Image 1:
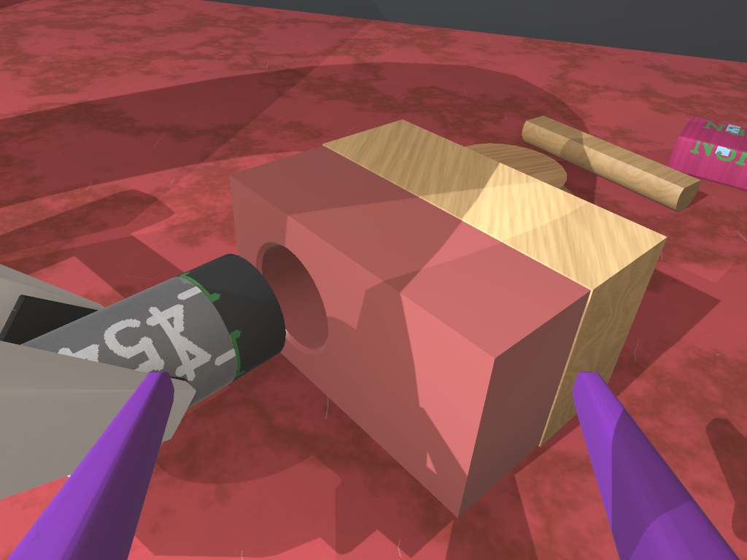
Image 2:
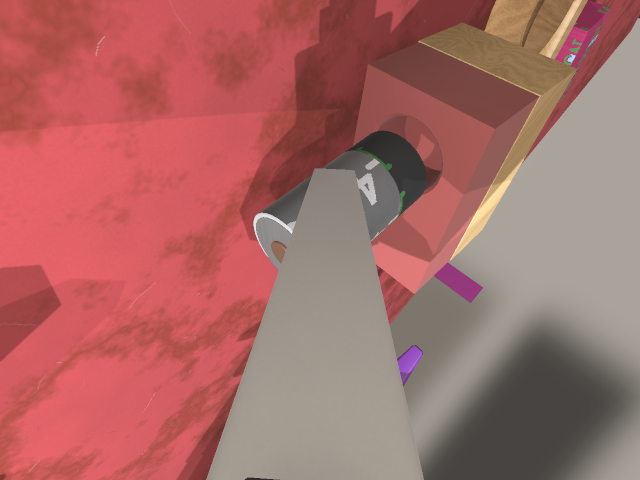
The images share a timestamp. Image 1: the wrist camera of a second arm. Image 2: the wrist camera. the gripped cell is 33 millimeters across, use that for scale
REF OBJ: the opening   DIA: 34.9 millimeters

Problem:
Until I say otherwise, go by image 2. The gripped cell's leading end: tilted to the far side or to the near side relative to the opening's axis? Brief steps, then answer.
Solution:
If it were straight, the gripped cell would be seen about 45° from end-on
It's seen about 49° from end-on
Its rear end leans 49 - 45 = 4° to the far side, so its leading end points to the near side
Answer: Near side
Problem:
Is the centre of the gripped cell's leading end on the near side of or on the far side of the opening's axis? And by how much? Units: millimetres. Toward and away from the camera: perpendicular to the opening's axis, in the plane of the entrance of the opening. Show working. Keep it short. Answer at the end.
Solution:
Image 2: leading end at (392, 167), opening at (404, 156)
Image 1: leading end at (250, 305), opening at (290, 299)
Let g be the gap along the axis, d the offset away from image 2's camera, and s the offset downward in image 2
s ≈ 1.3 mm
In image 2 it looks 6.2 mm out along the axis: 0.68 g + 0.74 d = 6.2
In image 1 it looks 11.3 mm out along the axis: 0.9 g - 0.1 d - 0.42 s = 11.3
Solving: g = 12.8 mm, d = -3.4 mm
Answer: 3.4 mm to the near side
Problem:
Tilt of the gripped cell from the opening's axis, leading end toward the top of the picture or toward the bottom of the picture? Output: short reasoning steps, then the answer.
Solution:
Leading end at (392, 167)
50 mm back along its center line: (307, 236)
If it were straight, that would be at (305, 225)
The difference has a component of 10.0 px toward the bottom of the picture
At about 2.85 px/mm, that's 10.0 / 2.85 = 3.5 mm
Its rear end leans asin(3.5 / 50) = 4° that way, so its leading end points toward the top of the picture
Answer: Up
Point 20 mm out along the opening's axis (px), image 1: (233, 326)
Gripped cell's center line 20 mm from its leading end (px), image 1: (190, 336)
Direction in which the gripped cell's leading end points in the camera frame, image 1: [0.68, -0.39, 0.62]
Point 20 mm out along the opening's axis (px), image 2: (375, 175)
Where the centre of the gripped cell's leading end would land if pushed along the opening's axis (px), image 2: (410, 156)
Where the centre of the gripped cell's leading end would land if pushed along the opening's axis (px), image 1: (285, 289)
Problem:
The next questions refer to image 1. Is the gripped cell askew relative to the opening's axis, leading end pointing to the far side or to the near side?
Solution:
Far side
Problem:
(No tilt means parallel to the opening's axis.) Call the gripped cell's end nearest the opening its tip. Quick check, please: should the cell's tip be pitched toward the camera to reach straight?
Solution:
Yes
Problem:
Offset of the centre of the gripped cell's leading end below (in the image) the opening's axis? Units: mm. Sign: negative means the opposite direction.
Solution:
-3.5
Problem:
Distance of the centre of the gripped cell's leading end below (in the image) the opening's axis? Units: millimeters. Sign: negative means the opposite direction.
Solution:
-3.5
